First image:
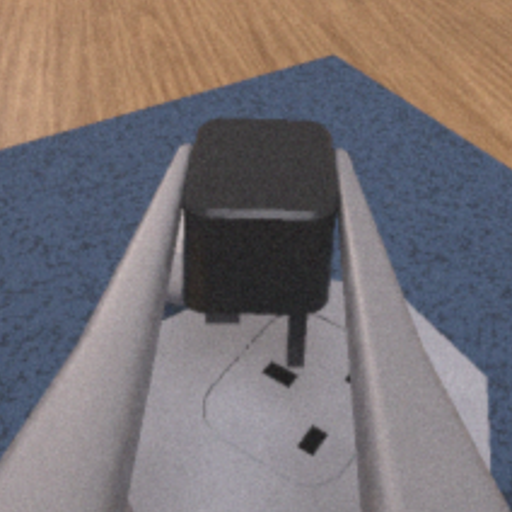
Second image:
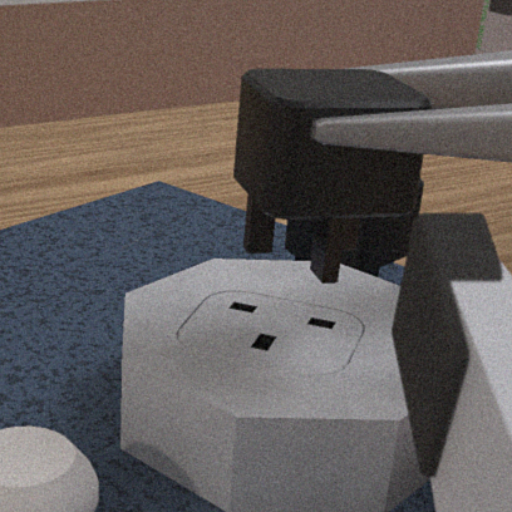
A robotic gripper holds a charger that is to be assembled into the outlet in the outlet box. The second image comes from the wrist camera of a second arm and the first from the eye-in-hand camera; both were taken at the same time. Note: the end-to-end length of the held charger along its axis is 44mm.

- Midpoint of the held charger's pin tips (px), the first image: [254, 319]
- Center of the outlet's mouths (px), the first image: [304, 388]
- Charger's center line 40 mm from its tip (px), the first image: [262, 173]
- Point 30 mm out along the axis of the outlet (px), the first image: [310, 287]
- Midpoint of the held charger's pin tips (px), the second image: [312, 264]
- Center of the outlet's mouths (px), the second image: [272, 329]
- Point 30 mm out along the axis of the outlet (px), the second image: [281, 222]
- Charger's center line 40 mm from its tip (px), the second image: [332, 99]
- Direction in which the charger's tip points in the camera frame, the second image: [-0.06, 0.89, 0.45]
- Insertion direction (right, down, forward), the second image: [-0.04, 0.89, 0.46]
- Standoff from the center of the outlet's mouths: 24.1 mm
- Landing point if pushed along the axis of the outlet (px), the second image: [302, 352]
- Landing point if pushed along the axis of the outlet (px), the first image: [251, 401]
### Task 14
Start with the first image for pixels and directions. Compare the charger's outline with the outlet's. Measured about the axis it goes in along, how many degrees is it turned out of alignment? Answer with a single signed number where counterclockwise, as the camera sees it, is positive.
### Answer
+34 degrees
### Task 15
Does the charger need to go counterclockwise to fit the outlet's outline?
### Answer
No
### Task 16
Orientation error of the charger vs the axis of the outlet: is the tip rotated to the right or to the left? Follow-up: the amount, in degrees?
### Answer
0°
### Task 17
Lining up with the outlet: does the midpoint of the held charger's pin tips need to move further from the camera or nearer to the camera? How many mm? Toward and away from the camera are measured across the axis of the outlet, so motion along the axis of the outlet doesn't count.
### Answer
Further, 4.3 mm
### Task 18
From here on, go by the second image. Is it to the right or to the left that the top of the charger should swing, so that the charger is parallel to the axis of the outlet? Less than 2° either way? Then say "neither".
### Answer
neither
